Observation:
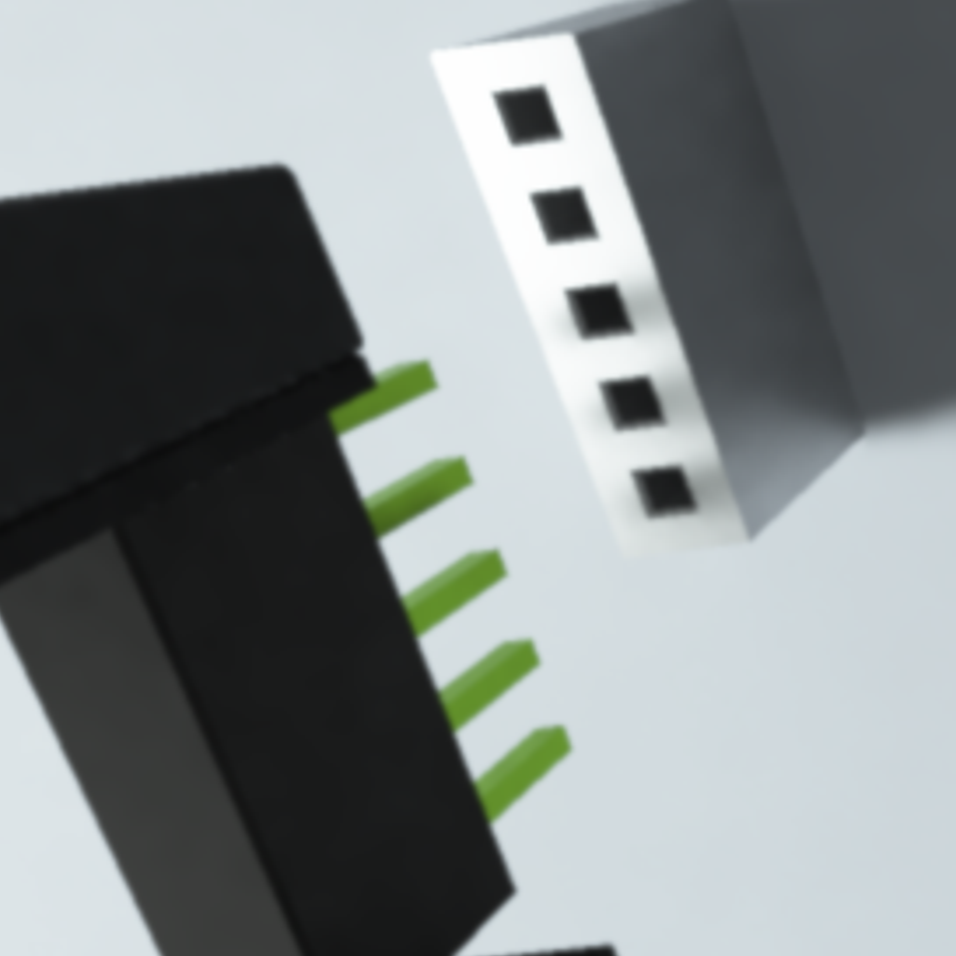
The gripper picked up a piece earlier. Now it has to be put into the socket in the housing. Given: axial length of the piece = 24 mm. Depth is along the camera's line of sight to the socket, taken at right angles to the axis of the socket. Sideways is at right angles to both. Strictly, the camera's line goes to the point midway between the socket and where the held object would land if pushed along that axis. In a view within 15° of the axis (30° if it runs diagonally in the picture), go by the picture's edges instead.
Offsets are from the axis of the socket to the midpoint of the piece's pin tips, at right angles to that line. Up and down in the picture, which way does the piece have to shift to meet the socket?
Up
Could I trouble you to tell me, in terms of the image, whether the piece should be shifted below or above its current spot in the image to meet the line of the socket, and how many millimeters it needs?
Above, 7.3 mm
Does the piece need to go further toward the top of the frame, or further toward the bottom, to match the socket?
Further toward the top
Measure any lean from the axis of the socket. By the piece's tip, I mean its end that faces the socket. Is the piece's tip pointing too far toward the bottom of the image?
Yes
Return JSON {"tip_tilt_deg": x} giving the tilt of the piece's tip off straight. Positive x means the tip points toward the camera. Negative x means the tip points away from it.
{"tip_tilt_deg": -3}
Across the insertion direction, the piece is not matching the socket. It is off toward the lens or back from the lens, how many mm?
Back from the lens, 10.9 mm.
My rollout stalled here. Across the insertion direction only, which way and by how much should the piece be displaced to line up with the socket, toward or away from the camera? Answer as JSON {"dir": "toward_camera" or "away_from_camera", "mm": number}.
{"dir": "toward_camera", "mm": 10.9}
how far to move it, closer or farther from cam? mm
closer, 10.9 mm
